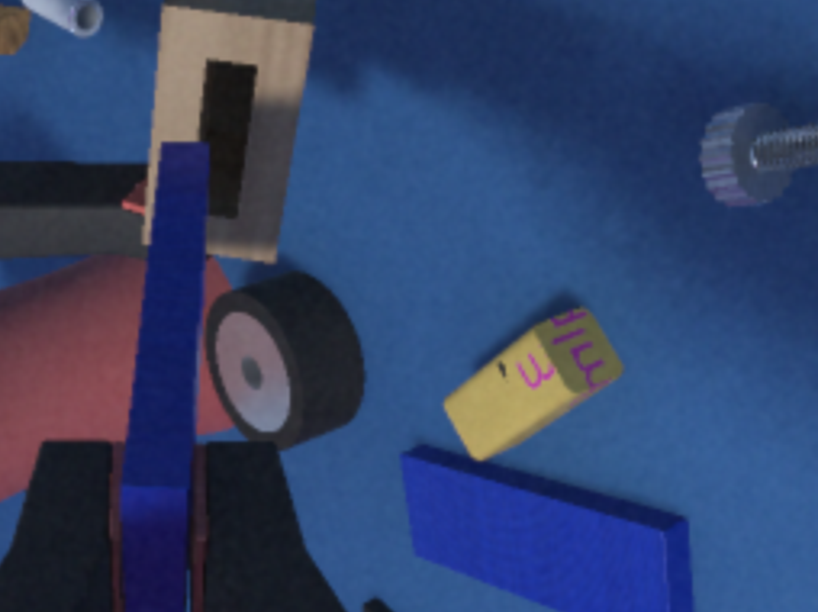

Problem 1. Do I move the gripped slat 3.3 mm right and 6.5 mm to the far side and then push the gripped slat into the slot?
Not yet. That move goes the wrong way. Swing the gripped slat's tail end 4 deg left, pivoting on its tip. Turn it 4 deg clockwise, as seen from its tail end. Move the gripped slat 3.3 mm right and 6.5 mm to the near side. Then guide it straight in.
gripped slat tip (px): (183, 218)
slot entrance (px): (222, 142)
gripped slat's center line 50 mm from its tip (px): (165, 443)
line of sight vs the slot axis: 28 deg
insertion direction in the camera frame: [0.13, -0.65, 0.75]
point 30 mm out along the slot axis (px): (201, 249)
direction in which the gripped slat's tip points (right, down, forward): [0.06, -0.67, 0.74]
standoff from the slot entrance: 12.6 mm
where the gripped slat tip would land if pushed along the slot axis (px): (193, 175)
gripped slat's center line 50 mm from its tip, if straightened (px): (135, 438)
